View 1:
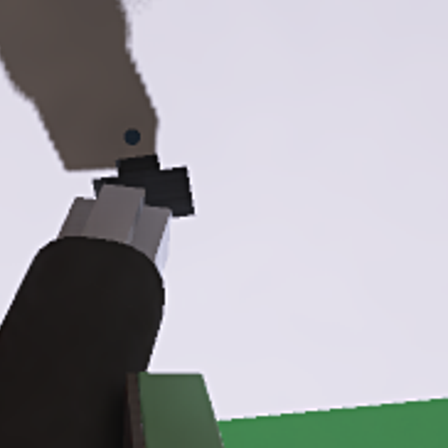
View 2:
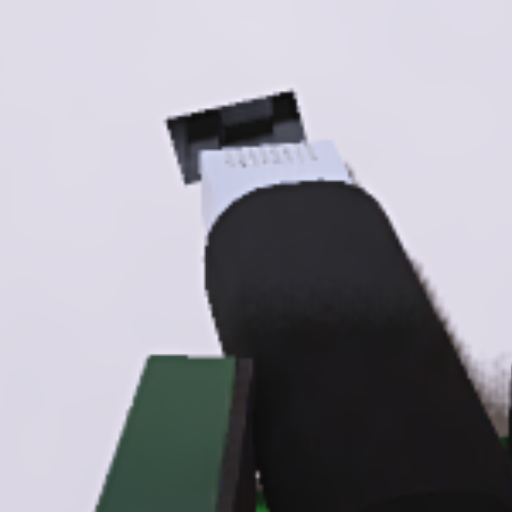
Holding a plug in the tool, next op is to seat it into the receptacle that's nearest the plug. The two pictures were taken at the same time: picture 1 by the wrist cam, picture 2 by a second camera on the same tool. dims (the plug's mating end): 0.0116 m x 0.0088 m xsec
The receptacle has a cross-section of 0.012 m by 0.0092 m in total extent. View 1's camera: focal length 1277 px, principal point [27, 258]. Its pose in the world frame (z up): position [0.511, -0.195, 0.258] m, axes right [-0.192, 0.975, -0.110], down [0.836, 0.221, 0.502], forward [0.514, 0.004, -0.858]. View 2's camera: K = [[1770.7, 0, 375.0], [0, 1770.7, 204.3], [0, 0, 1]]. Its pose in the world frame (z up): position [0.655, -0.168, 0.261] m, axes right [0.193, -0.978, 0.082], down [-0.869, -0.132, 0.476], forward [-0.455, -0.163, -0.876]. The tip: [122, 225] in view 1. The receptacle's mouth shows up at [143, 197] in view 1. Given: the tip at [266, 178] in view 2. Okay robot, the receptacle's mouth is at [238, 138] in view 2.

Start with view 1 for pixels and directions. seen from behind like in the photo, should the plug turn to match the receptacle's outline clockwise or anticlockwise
anticlockwise
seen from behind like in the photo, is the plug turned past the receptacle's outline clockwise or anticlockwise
clockwise
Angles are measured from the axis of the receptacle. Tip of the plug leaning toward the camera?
Yes
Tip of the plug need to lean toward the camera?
No
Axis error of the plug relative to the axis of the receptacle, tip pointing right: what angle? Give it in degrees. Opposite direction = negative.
8.1
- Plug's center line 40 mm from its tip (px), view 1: [42, 431]
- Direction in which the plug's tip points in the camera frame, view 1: [0.25, -0.51, 0.82]
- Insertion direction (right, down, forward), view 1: [0.11, -0.50, 0.86]
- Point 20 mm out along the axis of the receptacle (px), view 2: [242, 246]
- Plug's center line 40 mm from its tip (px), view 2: [365, 432]
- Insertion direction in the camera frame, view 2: [-0.08, -0.48, 0.88]
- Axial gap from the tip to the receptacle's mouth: 7.9 mm
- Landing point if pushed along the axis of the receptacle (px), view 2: [264, 138]
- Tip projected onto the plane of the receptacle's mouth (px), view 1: [125, 195]
